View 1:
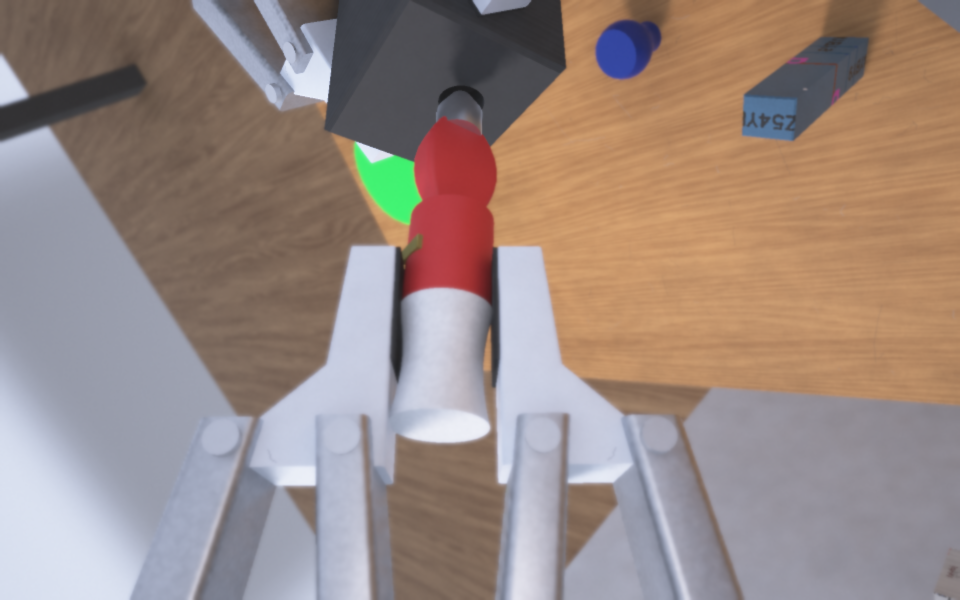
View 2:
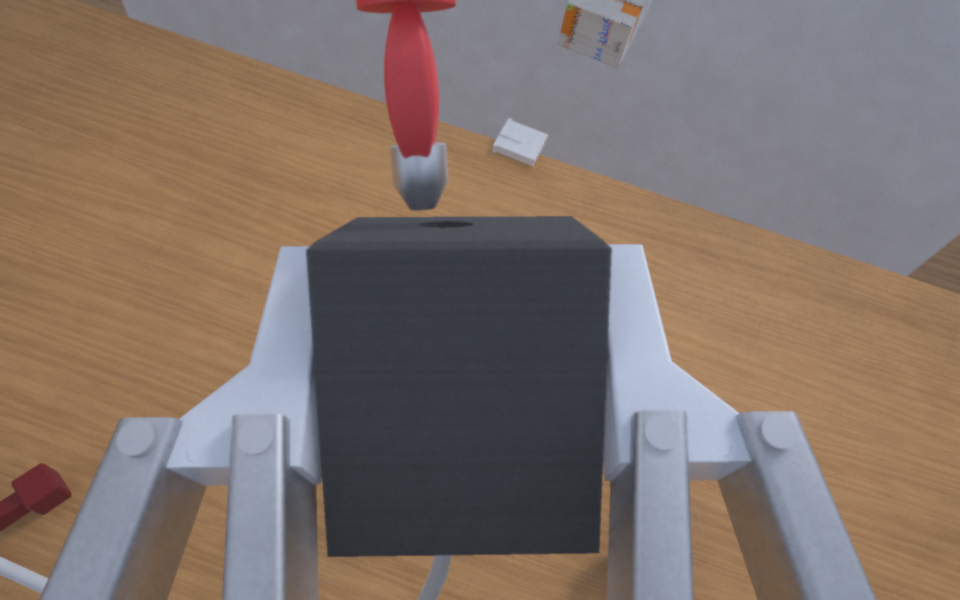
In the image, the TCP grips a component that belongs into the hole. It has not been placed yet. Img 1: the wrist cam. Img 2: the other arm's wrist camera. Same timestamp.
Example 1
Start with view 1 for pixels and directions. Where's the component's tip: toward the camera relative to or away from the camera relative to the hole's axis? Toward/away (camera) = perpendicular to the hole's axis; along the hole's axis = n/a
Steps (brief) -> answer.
View 1: tip at (460, 98), hole at (461, 102)
View 2: tip at (422, 208), hole at (445, 224)
Let g be the gap along the axis, d the offset away from view 1's camera, and s the offset to the right in view 1
s ≈ -0.1 mm
In view 1 it looks -0.6 mm out along the axis: 0.74 g + 0.67 d = -0.6
In view 2 it looks -3.4 mm across the axis (right is positive): 0.89 d - 0.45 s = -3.4
Solving: g = 2.7 mm, d = -3.9 mm
Answer: Toward
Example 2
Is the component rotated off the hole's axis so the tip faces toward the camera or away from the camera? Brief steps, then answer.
If it were straight, the component would be seen about 47° from end-on
It's seen about 43° from end-on
Its tail end leans 47 - 43 = 4° toward the camera, so its tip points away from the camera
Answer: Away
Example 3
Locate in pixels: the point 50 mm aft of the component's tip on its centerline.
(444, 335)
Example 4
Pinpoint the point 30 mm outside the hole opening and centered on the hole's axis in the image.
(460, 233)
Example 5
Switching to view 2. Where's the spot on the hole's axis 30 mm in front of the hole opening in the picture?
(441, 22)
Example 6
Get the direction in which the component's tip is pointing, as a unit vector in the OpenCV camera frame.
[0.05, 0.95, 0.31]
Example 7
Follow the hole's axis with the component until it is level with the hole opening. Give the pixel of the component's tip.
(423, 225)
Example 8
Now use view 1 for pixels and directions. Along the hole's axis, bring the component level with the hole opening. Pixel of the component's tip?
(460, 87)
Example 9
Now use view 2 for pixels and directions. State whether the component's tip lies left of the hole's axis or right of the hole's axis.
Left
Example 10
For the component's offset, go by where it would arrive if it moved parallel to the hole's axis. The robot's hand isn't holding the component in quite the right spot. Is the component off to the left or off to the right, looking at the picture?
It's off to the left.
